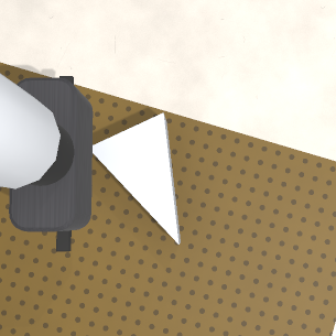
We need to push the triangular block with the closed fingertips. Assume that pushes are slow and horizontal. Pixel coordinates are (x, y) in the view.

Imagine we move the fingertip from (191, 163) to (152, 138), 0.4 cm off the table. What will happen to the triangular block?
It slides, and turns counterclockwise by about 15° (seen from above).

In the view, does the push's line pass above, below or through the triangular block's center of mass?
Above it

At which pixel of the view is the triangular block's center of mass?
(145, 170)

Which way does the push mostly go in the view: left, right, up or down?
left
